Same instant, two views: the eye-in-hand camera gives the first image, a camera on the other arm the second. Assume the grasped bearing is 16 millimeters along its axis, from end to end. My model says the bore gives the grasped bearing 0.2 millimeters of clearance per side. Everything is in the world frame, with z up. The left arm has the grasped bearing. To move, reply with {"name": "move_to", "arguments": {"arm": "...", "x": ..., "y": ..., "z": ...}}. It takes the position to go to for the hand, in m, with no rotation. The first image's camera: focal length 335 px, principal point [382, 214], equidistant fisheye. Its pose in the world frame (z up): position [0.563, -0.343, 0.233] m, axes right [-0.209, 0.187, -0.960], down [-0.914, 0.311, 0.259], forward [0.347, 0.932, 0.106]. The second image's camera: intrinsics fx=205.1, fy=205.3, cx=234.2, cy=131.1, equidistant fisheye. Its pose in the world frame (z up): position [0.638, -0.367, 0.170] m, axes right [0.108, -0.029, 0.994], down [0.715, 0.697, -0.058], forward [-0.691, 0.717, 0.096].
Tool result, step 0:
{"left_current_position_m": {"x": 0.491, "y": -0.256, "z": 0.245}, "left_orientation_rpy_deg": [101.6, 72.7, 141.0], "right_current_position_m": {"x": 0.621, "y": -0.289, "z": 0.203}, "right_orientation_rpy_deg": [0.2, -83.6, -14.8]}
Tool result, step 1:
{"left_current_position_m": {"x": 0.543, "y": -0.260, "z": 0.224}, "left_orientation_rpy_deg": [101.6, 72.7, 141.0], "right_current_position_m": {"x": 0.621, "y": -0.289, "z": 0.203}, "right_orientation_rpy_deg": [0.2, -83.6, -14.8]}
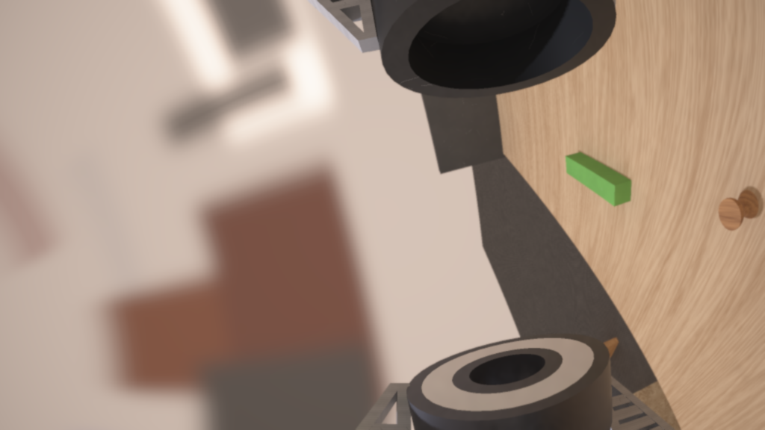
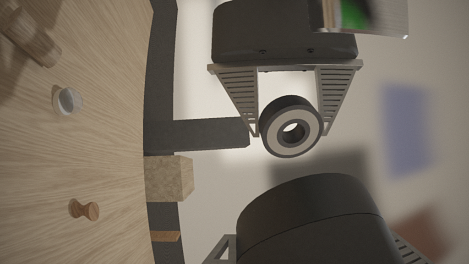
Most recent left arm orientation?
[101.6, 72.7, 141.0]
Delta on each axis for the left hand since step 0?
{"x": 0.052, "y": -0.004, "z": -0.021}
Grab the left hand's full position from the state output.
{"x": 0.543, "y": -0.260, "z": 0.224}
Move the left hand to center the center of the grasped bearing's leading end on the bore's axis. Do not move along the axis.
{"name": "move_to", "arguments": {"arm": "left", "x": 0.542, "y": -0.261, "z": 0.213}}
